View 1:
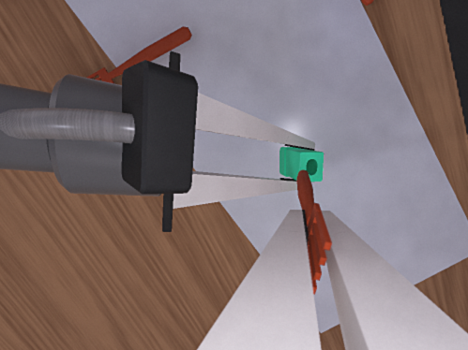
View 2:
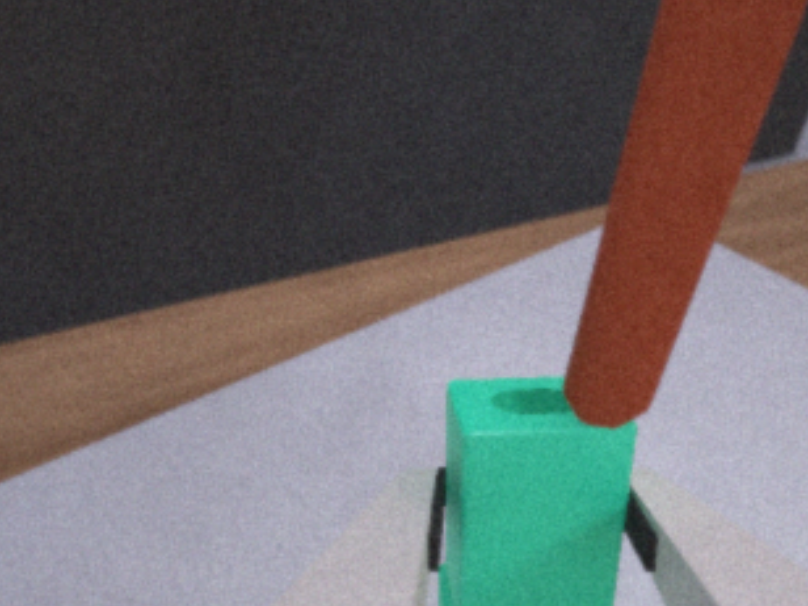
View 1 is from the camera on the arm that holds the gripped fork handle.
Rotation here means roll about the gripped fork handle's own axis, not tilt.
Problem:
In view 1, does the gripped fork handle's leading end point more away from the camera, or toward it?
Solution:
away
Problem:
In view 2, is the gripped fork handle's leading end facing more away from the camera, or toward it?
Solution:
away
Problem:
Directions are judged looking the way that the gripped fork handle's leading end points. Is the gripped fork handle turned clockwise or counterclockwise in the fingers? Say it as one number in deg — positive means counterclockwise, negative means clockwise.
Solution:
-12.7
